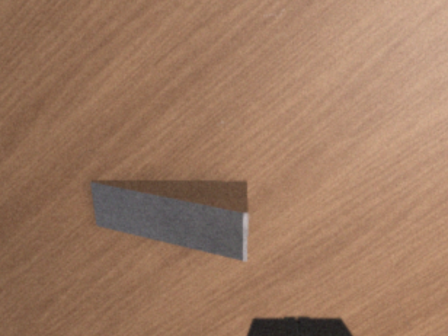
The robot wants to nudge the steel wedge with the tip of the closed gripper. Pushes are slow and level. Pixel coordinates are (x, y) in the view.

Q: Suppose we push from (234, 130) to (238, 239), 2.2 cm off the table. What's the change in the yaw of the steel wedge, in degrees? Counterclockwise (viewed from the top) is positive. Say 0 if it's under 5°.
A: -33

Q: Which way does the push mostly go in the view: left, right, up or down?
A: down
